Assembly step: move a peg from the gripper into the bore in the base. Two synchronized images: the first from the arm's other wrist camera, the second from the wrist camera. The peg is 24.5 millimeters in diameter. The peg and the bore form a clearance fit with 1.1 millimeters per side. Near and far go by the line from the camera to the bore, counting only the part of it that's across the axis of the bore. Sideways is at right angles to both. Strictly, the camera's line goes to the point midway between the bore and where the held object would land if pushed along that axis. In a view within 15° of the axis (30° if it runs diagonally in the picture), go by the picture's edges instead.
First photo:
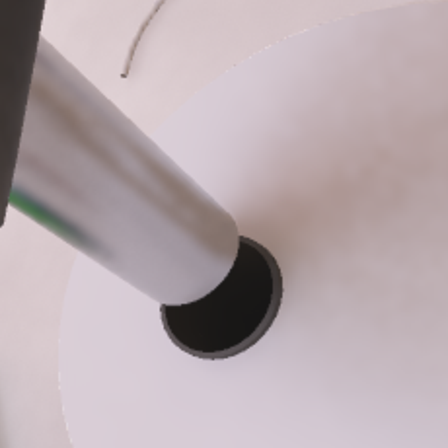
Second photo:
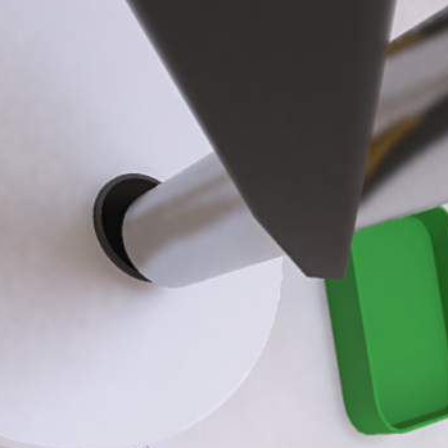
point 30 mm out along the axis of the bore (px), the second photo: [216, 191]
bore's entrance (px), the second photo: [148, 227]
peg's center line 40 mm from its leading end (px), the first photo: [72, 164]
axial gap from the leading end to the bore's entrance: 11.1 mm
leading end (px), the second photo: [169, 240]
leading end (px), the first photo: [184, 253]
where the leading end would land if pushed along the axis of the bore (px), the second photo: [146, 251]
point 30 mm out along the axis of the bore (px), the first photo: [133, 254]
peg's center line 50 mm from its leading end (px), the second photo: [297, 181]
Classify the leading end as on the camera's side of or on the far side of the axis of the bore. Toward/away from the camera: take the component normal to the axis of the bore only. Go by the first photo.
far side
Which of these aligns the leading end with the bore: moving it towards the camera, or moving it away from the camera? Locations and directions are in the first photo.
towards
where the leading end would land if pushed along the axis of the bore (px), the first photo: [211, 268]
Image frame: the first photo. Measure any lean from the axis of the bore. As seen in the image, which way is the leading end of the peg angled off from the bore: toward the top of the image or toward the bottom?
bottom
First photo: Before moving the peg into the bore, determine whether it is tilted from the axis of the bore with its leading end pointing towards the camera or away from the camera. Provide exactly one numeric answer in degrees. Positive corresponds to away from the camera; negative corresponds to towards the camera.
0
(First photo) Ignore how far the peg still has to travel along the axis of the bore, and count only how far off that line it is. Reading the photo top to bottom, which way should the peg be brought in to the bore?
Toward the bottom
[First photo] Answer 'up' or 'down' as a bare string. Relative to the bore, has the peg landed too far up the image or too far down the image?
up
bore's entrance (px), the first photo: [214, 295]
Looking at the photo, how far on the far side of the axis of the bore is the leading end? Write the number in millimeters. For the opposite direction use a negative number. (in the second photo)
-4.5
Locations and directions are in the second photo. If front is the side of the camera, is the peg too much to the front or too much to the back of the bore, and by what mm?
Too much to the front, 4.5 mm.
